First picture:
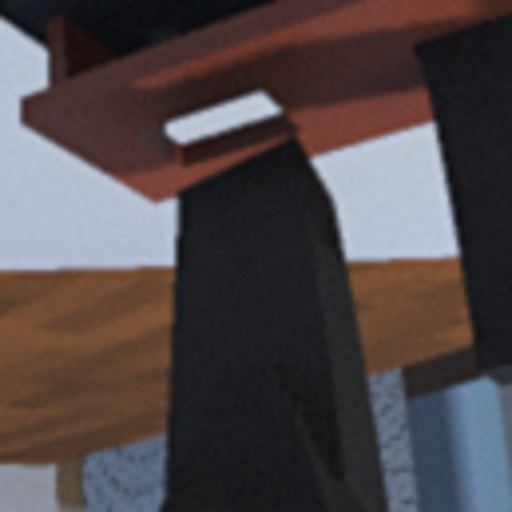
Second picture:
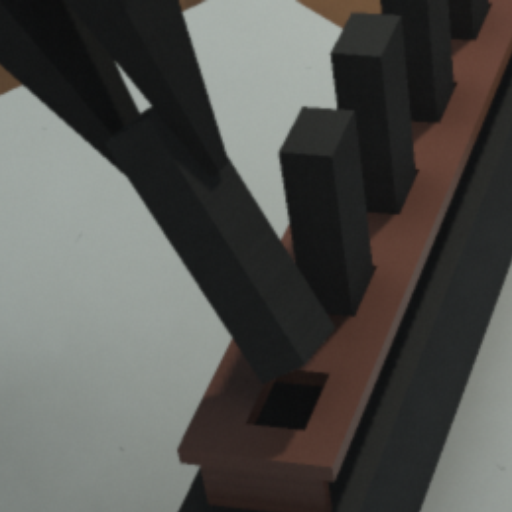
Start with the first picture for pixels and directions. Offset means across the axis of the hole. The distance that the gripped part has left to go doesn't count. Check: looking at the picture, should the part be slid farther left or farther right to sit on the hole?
Farther left
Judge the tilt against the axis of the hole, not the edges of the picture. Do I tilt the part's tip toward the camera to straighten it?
Yes.
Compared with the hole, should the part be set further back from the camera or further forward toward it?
Further forward
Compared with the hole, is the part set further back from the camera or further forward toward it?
Further back
